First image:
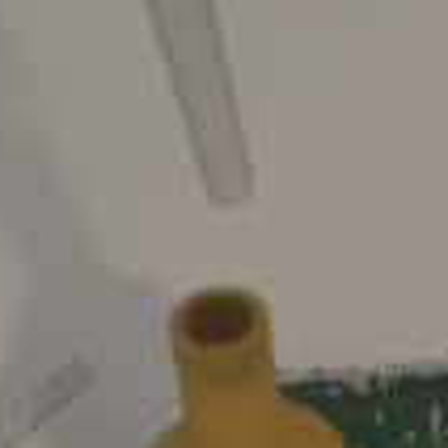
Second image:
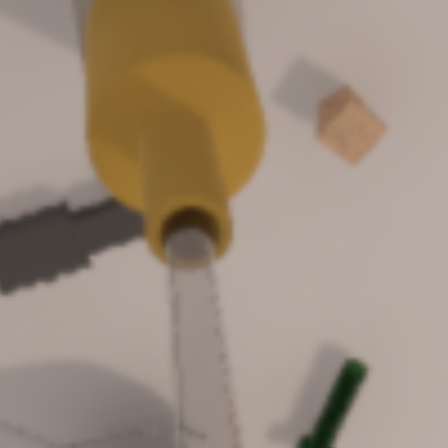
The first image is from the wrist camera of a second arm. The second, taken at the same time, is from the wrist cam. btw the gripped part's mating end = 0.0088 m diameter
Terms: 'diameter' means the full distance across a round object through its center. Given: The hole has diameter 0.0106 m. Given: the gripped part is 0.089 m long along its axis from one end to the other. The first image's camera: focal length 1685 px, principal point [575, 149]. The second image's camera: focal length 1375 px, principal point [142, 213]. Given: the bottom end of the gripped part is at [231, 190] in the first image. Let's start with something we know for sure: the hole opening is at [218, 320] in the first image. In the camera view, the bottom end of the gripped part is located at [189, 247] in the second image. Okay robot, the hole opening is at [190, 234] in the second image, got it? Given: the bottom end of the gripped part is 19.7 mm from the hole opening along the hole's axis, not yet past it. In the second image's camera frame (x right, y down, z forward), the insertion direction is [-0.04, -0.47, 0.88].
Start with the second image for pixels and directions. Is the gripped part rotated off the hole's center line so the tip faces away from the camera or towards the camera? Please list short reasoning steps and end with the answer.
If it were straight, the gripped part would be seen about 29° from end-on
It's seen about 36° from end-on
Its tail end leans 36 - 29 = 7° away from the camera, so its tip points towards the camera
Final answer: Towards

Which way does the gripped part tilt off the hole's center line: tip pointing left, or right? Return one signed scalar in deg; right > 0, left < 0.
+1

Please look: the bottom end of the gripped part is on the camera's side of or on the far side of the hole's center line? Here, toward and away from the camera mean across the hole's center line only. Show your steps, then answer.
The second image: tip at [189, 247], hole at [190, 234]
The first image: tip at [231, 190], hole at [218, 320]
Let g be the gap along the axis, d the offset away from the second image's camera, and s the offset to the right in the second image
s ≈ -0.5 mm
In the second image it looks 2.1 mm out along the axis: 0.48 g + 0.88 d = 2.1
In the first image it looks 18.6 mm out along the axis: 0.68 g - 0.59 d - 0.43 s = 18.6
Solving: g = 19.8 mm, d = -8.4 mm
Final answer: Camera's side

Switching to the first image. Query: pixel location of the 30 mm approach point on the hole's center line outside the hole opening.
[196, 175]

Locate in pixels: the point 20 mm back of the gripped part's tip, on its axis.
[205, 95]

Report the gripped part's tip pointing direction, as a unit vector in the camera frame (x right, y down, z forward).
[0.03, 0.67, 0.74]

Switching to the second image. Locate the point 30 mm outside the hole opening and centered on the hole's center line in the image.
[203, 329]

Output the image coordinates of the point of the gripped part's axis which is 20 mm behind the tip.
[197, 330]

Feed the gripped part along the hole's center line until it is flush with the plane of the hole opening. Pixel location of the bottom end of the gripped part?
[181, 190]

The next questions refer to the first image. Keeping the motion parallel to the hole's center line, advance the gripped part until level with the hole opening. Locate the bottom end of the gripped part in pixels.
[244, 281]

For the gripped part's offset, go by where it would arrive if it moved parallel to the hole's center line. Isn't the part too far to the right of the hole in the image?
Yes

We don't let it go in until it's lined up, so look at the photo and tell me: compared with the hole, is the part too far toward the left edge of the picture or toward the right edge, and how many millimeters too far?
Toward the right edge, 4.6 mm
